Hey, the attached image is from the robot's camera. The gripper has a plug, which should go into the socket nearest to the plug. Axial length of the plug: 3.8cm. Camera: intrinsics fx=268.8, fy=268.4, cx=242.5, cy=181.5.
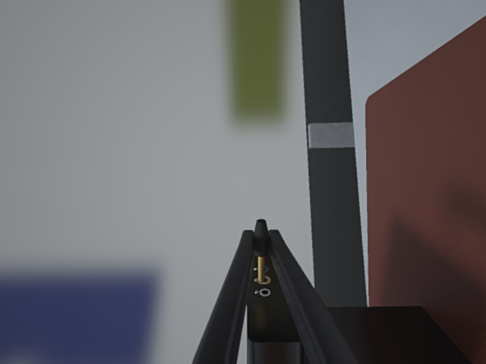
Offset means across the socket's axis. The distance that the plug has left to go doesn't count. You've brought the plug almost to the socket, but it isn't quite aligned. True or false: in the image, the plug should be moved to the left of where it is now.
False
